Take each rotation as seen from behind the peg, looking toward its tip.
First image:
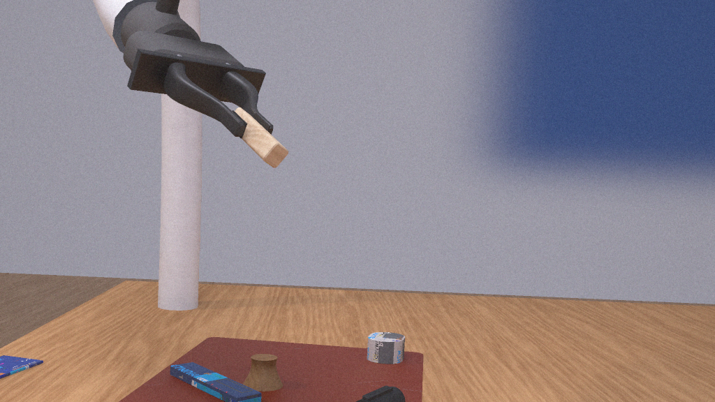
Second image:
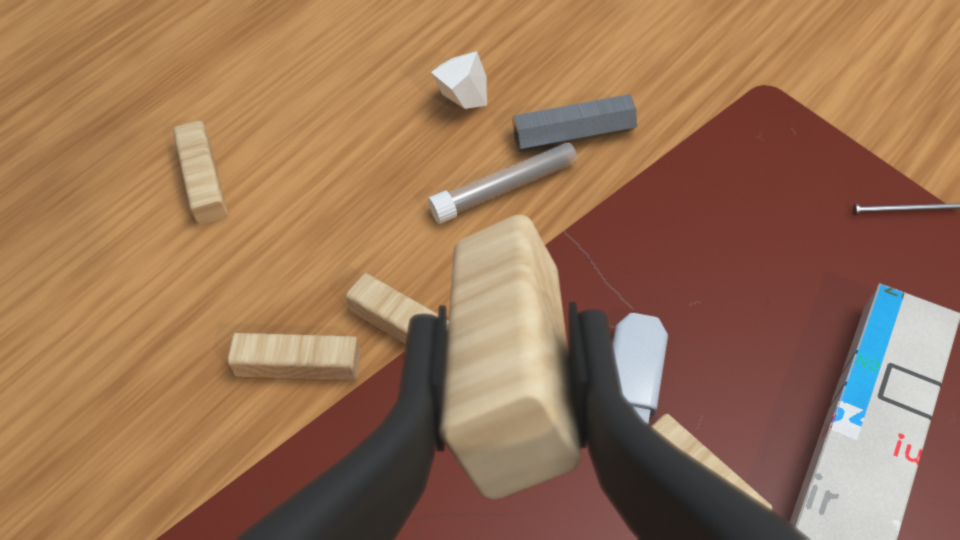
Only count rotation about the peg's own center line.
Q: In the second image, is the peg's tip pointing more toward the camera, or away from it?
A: Away

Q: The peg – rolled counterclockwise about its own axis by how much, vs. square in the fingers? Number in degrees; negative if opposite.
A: 25
